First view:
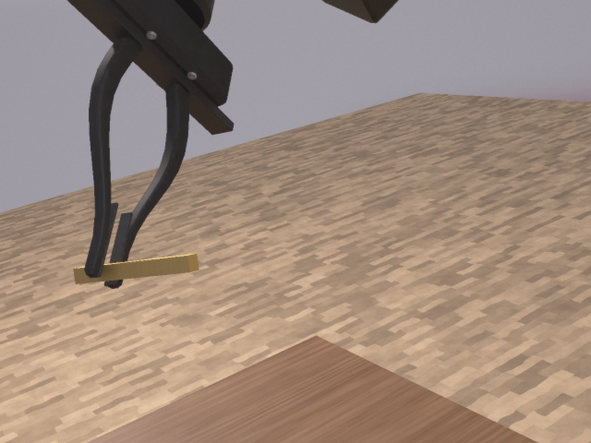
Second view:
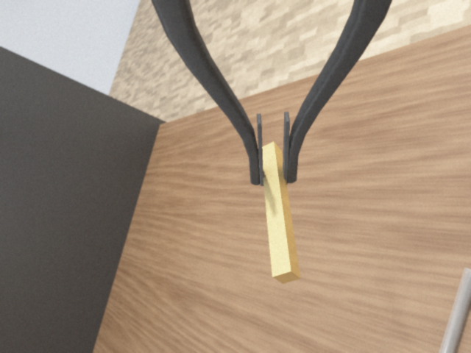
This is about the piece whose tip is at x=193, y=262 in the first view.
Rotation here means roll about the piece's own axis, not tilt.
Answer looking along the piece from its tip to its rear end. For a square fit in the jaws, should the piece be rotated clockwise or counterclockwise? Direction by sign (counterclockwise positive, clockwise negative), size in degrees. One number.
-30.1
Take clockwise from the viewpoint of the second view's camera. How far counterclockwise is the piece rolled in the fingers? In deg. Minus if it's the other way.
30.1
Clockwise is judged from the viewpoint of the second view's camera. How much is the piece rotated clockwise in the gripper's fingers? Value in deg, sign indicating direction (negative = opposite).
-30.1
